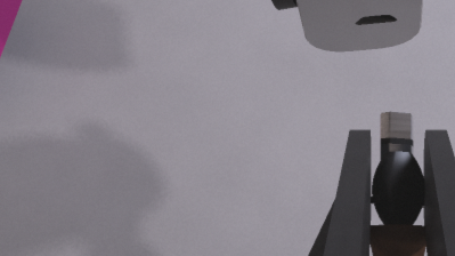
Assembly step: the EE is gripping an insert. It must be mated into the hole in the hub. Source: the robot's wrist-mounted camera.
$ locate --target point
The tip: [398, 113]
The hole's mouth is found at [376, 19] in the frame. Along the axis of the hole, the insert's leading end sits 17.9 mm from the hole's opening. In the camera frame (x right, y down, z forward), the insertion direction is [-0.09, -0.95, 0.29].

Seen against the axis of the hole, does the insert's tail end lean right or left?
Left

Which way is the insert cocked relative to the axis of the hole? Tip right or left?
Right

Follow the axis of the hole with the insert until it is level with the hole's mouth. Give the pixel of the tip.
[389, 27]

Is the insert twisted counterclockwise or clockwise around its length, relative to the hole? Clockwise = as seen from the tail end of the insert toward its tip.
Clockwise

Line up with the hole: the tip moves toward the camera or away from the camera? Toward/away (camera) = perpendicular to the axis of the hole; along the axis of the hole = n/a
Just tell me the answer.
Toward

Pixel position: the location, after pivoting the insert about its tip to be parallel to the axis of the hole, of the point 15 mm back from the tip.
[406, 190]

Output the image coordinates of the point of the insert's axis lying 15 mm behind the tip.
[398, 192]

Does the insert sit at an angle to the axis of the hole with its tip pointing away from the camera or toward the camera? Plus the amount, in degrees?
7 degrees toward

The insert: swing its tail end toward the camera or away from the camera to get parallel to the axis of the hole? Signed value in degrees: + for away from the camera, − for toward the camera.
-7

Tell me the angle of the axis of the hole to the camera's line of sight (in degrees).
64
